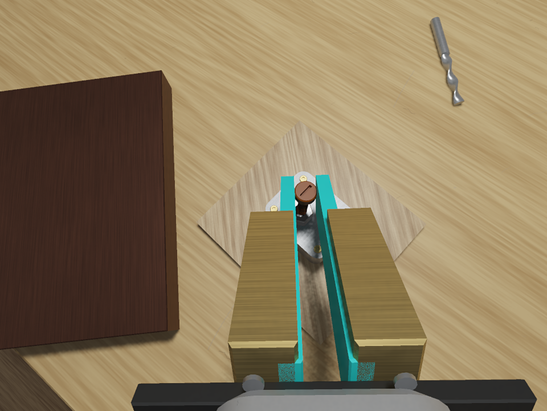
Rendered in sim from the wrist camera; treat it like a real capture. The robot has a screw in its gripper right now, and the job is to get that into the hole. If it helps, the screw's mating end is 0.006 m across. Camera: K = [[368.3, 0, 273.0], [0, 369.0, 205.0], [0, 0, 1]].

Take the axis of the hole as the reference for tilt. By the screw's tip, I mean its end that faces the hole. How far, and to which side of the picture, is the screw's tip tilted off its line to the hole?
3° to the left
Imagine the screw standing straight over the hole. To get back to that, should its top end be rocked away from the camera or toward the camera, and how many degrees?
Toward the camera, 5 degrees.
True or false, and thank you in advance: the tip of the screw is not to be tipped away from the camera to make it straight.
False
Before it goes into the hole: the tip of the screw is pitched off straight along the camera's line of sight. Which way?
Toward the lens
